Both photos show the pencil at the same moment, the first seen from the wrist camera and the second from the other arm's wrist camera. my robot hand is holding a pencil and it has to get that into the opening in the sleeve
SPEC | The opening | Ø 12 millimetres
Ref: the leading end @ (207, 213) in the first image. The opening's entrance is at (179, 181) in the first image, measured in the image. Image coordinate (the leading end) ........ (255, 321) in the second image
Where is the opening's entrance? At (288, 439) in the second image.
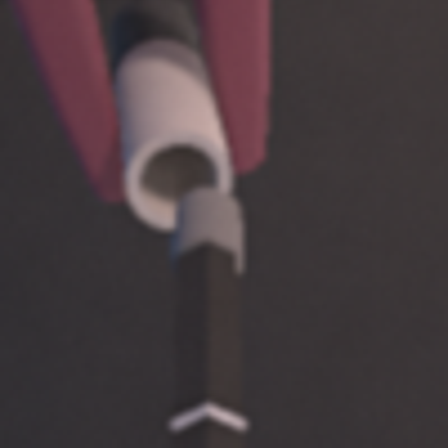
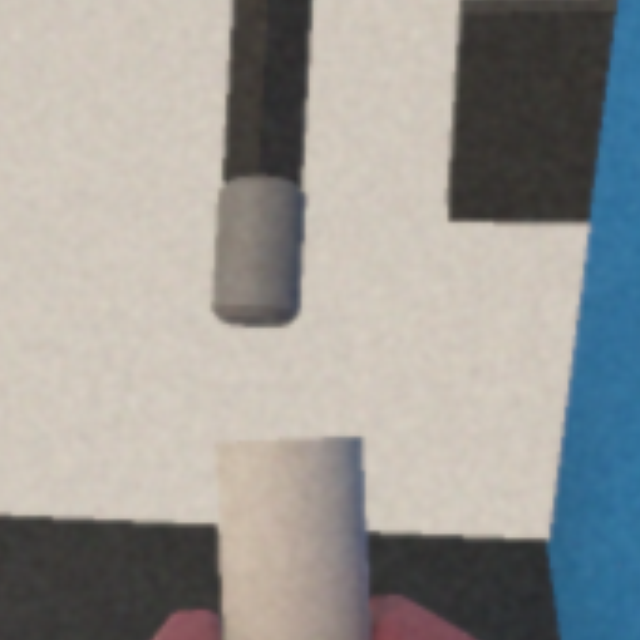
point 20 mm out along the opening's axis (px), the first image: (190, 241)
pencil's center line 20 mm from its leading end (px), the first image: (207, 291)
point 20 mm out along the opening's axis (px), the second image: (280, 247)
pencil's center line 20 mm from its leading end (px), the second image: (265, 133)
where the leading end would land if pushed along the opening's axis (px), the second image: (260, 440)
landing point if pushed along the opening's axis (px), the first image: (199, 177)

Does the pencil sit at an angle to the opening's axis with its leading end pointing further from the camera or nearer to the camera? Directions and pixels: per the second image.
nearer

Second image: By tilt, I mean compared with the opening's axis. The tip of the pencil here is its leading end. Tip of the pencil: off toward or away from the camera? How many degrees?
Toward, 5°

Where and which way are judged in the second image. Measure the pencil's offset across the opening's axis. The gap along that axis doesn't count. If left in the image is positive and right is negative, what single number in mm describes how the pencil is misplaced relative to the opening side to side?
+3 mm

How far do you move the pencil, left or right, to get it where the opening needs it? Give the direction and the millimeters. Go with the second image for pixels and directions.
3 mm right

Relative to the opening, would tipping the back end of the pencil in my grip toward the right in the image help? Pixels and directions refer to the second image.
No
